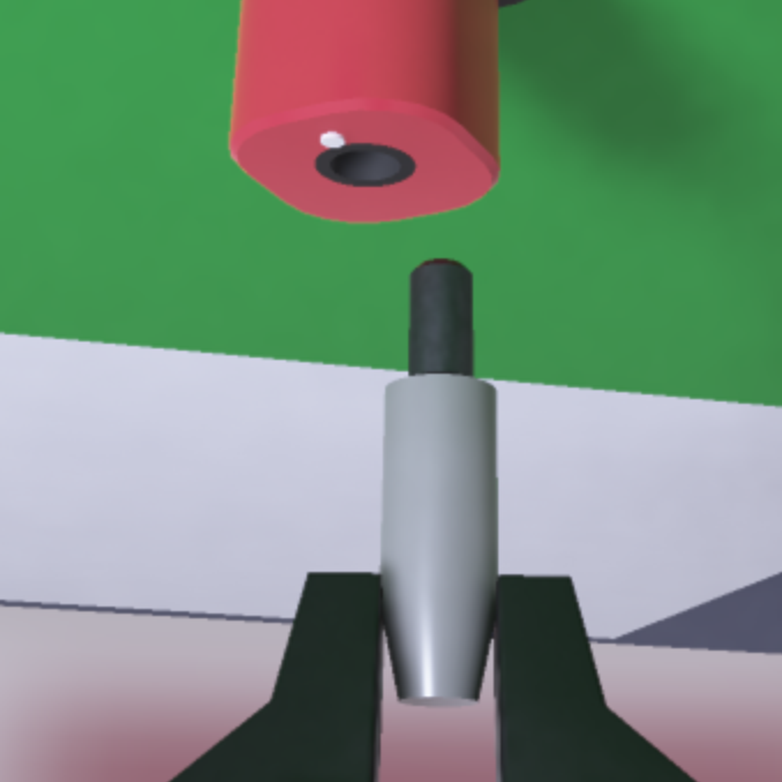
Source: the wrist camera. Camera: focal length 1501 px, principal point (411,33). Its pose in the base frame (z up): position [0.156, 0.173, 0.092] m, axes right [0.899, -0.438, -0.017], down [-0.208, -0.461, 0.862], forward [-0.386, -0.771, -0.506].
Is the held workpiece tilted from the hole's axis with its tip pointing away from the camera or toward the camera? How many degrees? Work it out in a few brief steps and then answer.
If it were straight, the held workpiece would be seen about 68° from end-on
It's seen about 68° from end-on
Its rear end leans 68 - 68 = 0°
So: 0°

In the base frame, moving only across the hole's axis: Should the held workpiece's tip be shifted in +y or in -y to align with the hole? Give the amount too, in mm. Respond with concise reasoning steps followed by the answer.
Move right ≈ -6.9 mm, along [0.89, -0.45, 0.00]
Move away from the camera ≈ -3.5 mm, along [-0.45, -0.89, 0.00]
y: -6.9 × -0.45 + -3.5 × -0.89 = 6.2 mm
So: 6.2 mm +y

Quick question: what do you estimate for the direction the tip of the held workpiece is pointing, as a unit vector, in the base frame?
[0.00, 0.00, -1.00]

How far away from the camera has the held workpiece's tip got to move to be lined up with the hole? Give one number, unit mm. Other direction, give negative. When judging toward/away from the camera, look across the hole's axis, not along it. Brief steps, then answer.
Tip at (441,266), hole at (365,165)
Gap along the axis ≈ 7.9 mm
Pushed straight in, it lands at (442,183)
Its miss has a component of 16.7 px away from the camera
Scale that way ≈ 4.79 px/mm
Offset = 16.7 / 4.79 = 3.5 mm
So: -3.5

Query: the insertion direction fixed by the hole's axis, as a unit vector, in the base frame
[0.00, 0.00, -1.00]

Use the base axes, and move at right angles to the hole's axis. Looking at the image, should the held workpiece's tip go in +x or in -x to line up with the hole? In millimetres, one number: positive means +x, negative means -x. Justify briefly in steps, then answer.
Move right ≈ -6.9 mm, along [0.89, -0.45, 0.00]
Move away from the camera ≈ -3.5 mm, along [-0.45, -0.89, 0.00]
x: -6.9 × 0.89 + -3.5 × -0.45 = -4.6 mm
So: -4.6
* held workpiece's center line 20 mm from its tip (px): (439,501)
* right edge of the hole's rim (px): (400,166)
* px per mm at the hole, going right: 11.4
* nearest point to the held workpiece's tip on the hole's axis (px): (362,249)
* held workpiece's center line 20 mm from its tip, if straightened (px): (439,501)
